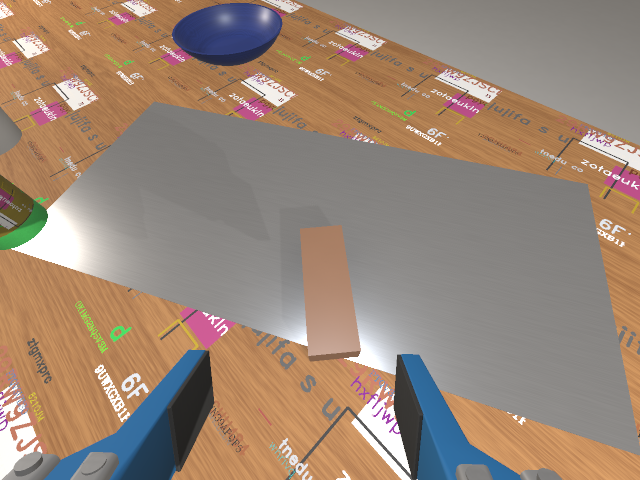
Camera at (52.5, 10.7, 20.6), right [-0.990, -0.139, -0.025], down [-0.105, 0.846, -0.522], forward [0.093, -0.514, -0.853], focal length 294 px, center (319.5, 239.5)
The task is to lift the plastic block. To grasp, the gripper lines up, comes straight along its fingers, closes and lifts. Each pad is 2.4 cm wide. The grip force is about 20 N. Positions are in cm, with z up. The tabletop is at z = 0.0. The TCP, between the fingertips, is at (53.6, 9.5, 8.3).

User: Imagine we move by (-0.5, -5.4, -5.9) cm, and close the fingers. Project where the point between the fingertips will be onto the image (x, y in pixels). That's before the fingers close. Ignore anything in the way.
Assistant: (330, 300)

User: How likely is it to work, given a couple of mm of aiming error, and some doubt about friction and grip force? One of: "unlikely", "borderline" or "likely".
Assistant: likely

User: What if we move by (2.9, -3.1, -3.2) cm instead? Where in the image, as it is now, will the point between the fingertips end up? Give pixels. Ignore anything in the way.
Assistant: (263, 315)

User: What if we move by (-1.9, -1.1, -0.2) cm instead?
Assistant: (355, 357)

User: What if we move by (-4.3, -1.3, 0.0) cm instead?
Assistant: (417, 359)

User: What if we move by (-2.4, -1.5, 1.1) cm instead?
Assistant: (372, 342)

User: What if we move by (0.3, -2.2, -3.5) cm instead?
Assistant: (308, 340)

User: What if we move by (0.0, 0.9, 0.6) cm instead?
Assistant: (297, 404)

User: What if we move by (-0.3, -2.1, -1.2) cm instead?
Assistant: (319, 332)
